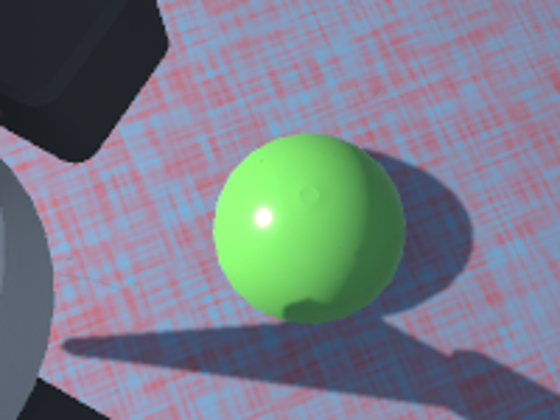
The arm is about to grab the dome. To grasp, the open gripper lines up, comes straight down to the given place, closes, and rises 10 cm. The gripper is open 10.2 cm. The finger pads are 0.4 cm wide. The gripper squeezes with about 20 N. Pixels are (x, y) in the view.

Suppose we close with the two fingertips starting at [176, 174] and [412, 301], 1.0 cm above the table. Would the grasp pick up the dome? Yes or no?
Yes
